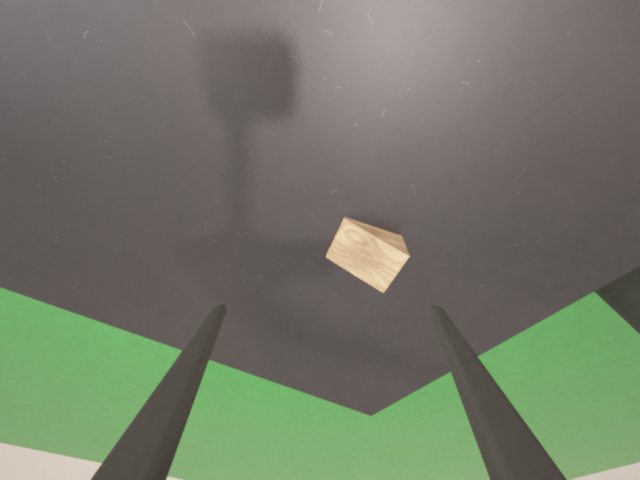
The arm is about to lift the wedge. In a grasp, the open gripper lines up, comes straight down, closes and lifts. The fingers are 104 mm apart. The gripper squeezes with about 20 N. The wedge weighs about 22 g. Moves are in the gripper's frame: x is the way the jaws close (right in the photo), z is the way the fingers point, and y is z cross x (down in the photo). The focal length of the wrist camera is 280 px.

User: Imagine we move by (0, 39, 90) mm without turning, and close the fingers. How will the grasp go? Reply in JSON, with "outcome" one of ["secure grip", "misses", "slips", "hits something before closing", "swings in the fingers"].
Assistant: {"outcome": "hits something before closing"}

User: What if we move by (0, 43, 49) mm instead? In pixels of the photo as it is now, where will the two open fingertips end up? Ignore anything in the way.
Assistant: (257, 296) and (397, 296)

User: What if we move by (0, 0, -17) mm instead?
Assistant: (215, 336) and (440, 338)

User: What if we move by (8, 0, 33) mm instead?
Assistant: (254, 266) and (425, 266)

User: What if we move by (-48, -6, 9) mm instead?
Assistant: (138, 287) and (333, 287)

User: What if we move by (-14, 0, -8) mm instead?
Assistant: (192, 320) and (404, 321)

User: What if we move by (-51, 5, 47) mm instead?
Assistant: (172, 258) and (328, 258)

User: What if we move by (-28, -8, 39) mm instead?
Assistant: (196, 250) and (366, 250)
